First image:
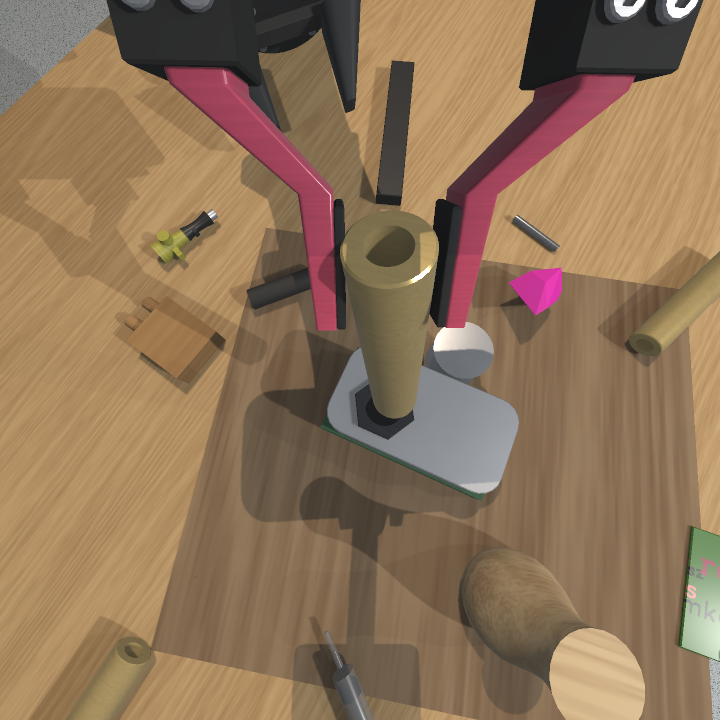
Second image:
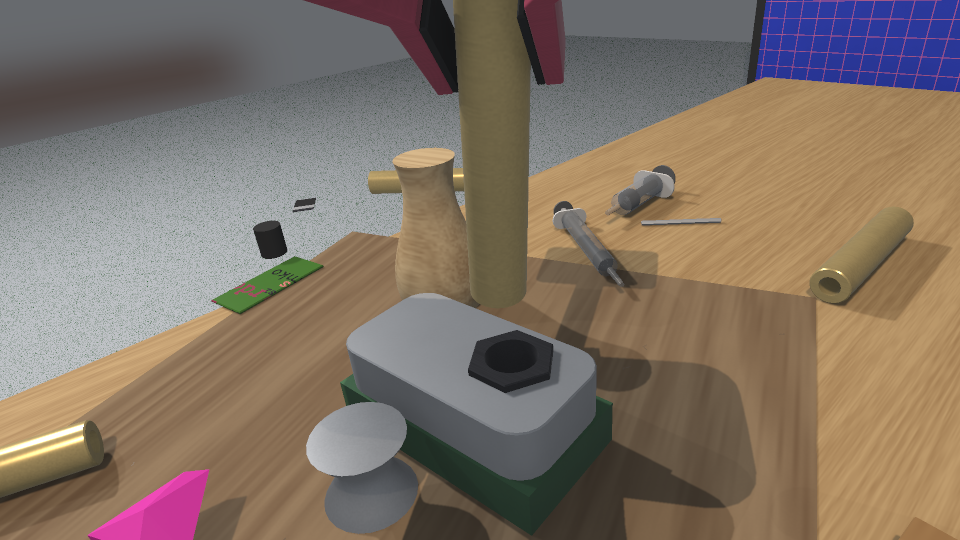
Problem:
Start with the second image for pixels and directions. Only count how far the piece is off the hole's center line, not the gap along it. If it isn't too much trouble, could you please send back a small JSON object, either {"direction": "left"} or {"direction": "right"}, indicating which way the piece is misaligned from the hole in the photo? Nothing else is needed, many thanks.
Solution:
{"direction": "left"}
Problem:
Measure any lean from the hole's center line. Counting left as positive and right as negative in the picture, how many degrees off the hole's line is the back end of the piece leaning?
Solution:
-3.0°
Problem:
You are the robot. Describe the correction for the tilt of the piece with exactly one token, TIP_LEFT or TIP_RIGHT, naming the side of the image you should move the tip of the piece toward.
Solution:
TIP_RIGHT
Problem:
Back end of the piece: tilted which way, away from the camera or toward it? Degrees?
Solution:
Toward the camera, 9.5°
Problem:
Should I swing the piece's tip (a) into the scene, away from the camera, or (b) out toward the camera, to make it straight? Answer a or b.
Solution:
b
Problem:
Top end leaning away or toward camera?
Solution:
toward
